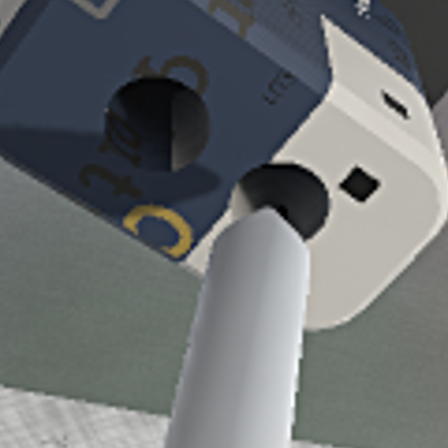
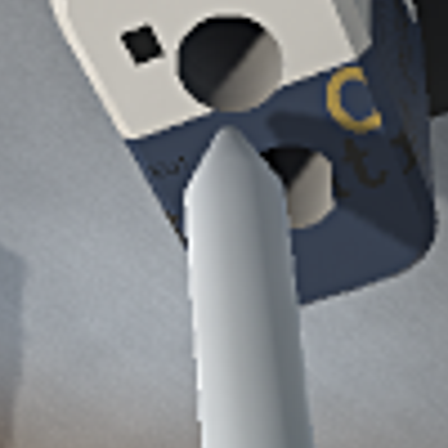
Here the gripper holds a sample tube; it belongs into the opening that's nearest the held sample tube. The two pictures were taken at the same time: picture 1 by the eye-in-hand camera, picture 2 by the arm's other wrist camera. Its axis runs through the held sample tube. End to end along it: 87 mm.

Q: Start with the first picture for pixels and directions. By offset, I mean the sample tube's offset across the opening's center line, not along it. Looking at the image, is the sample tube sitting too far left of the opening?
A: Yes
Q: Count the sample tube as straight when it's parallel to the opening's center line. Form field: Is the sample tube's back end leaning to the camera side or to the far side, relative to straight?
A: The back end leans 4° to the camera side.
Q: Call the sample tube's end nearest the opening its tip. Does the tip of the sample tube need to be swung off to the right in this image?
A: No.
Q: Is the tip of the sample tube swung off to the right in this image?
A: Yes.
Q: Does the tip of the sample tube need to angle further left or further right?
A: Further left
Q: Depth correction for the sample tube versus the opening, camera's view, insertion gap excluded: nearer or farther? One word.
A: farther
